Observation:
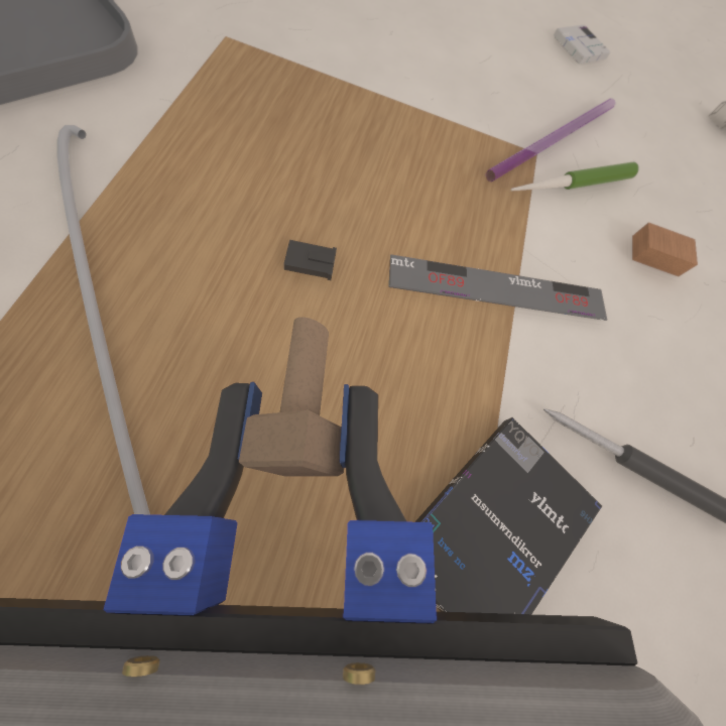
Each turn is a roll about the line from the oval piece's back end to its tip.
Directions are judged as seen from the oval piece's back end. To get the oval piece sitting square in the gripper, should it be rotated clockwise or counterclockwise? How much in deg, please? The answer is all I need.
clockwise, 25°
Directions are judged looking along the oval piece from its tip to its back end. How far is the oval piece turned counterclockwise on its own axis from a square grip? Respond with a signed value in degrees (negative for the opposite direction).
-25
